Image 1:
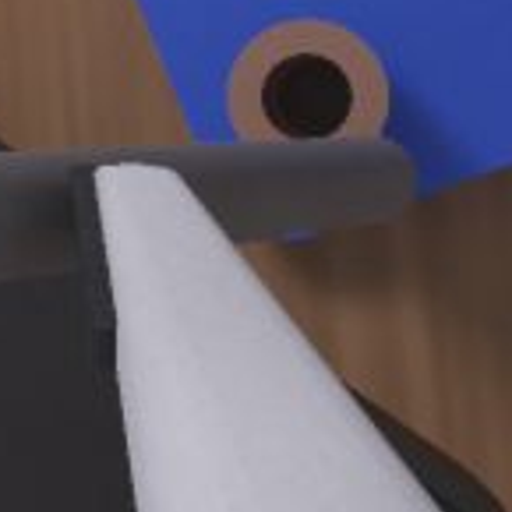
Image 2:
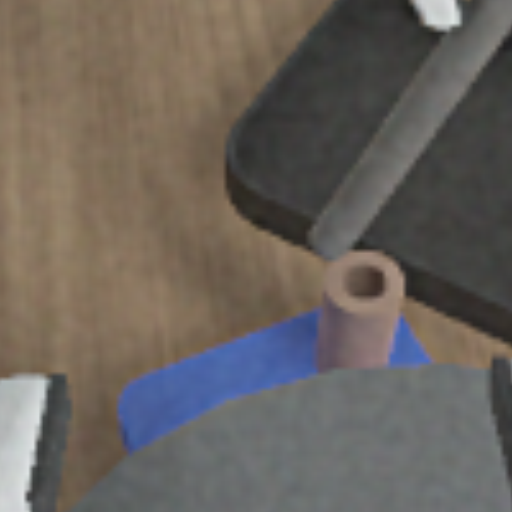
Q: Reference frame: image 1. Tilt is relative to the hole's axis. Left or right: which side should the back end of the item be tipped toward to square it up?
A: Right
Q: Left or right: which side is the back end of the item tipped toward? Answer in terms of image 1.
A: Left
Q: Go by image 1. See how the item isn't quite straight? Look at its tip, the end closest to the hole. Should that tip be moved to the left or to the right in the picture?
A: Left
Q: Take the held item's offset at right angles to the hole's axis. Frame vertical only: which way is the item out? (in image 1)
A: Toward the bottom
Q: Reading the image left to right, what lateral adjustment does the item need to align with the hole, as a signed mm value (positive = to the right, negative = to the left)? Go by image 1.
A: -7 mm
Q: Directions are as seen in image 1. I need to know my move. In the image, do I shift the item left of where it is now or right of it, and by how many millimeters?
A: Left of it, 7 mm
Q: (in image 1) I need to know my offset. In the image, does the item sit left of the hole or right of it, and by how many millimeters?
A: Right of it, 7 mm
